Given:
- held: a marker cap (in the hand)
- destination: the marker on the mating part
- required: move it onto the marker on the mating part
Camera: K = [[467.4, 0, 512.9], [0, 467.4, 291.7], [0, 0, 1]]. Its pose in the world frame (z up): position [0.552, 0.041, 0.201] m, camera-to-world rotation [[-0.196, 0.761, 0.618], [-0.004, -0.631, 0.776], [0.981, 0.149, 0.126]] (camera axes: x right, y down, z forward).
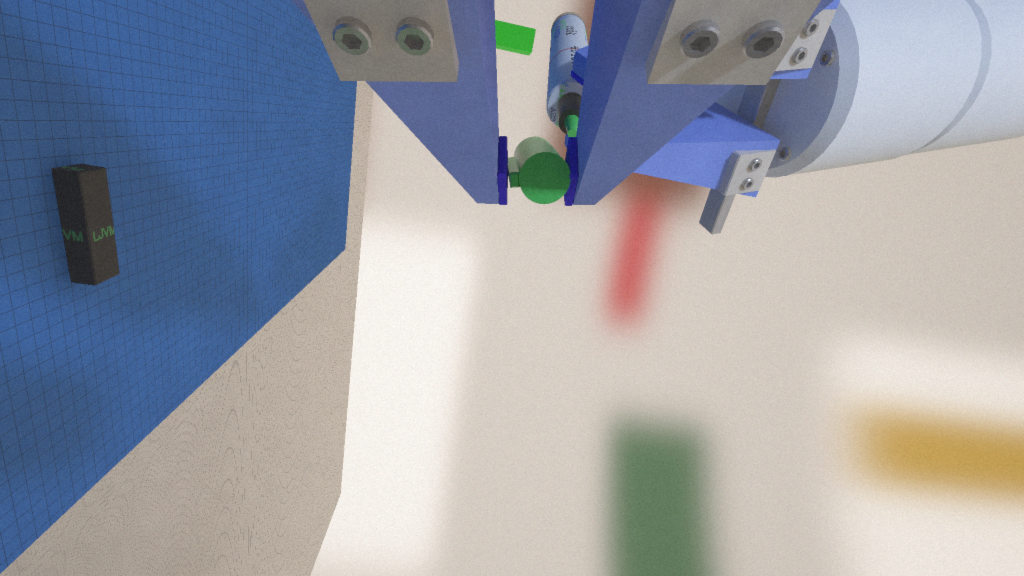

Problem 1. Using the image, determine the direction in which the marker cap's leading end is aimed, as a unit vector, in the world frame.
[0.25, 0.97, 0.01]

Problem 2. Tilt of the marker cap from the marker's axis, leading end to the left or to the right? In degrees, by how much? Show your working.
Leading end at [534, 158]
30 mm back along its center line: [544, 177]
If it were straight, that would be at [529, 210]
The difference has a component of 15.0 px to the right
At about 3.93 px/mm, that's 15.0 / 3.93 = 3.8 mm
Its tail end leans asin(3.8 / 30) = 7° that way, so its leading end points to the left
Final answer: 7 degrees left

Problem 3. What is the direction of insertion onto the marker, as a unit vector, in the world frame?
[-0.06, 1.00, 0.07]

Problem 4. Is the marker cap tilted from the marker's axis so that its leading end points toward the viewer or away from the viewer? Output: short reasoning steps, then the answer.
Leading end at [534, 158]
30 mm back along its center line: [544, 177]
If it were straight, that would be at [529, 210]
The difference has a component of 30.0 px toward the viewer
At about 3.47 px/mm, that's 30.0 / 3.47 = 8.6 mm
Its tail end leans asin(8.6 / 30) = 17° that way, so its leading end points away from the viewer
Final answer: Away

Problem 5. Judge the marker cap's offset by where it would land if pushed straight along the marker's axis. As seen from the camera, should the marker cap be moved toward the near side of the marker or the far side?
near

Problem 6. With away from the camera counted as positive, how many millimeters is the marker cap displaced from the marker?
4.1 mm

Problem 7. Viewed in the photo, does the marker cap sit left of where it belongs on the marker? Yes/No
Yes

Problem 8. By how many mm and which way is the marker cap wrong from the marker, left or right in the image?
11.5 mm left

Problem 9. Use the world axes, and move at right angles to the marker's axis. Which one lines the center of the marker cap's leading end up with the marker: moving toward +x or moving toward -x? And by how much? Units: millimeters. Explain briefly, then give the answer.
Move to the right ≈ 11.5 mm, along [-0.22, -0.08, 0.97]
Move away from the viewer ≈ -4.1 mm, along [0.97, 0.05, 0.22]
x: 11.5 × -0.22 + -4.1 × 0.97 = -6.5 mm
Final answer: 6.5 mm -x

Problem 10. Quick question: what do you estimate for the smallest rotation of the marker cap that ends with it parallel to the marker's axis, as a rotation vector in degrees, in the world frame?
[4, -1, 18]

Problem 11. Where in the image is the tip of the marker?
[572, 133]

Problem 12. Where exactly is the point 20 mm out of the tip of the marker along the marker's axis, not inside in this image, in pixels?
[573, 163]

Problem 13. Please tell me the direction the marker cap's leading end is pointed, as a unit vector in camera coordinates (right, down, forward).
[-0.05, -0.42, 0.91]

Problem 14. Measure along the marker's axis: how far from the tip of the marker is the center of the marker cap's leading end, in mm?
8.8 mm

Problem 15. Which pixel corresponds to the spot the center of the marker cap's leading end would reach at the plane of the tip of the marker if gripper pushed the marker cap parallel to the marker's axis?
[535, 145]

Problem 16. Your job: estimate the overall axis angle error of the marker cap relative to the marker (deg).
18
